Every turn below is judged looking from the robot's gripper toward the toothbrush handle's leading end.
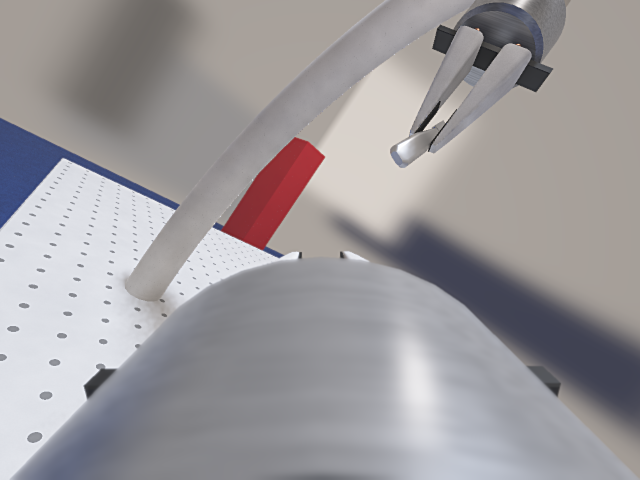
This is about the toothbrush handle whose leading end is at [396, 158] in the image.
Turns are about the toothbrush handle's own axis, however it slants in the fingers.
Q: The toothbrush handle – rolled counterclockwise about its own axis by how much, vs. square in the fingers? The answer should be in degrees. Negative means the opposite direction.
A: 29
